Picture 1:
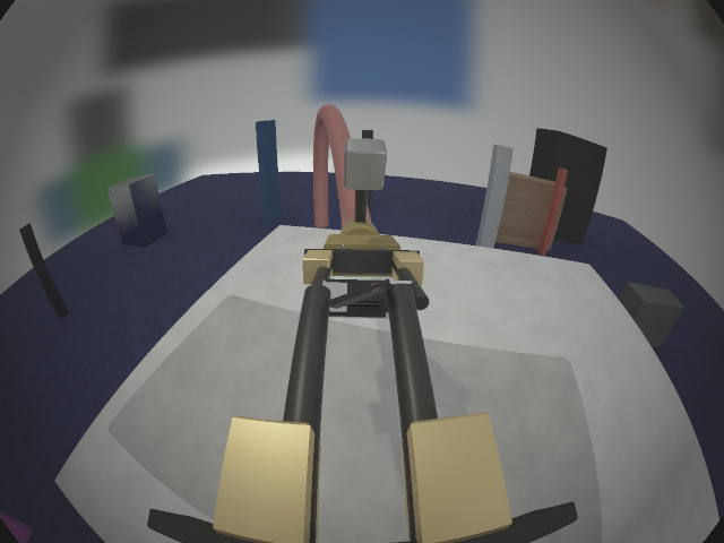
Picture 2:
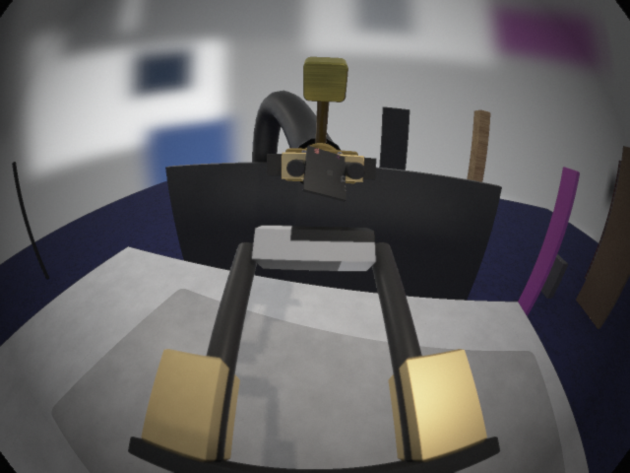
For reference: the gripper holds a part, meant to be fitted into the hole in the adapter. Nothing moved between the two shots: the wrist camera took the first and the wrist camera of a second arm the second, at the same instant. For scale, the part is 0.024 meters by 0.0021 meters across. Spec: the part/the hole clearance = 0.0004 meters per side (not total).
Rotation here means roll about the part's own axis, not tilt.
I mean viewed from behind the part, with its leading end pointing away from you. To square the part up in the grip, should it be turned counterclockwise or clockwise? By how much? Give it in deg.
Clockwise, 19°
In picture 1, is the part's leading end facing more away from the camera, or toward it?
Away
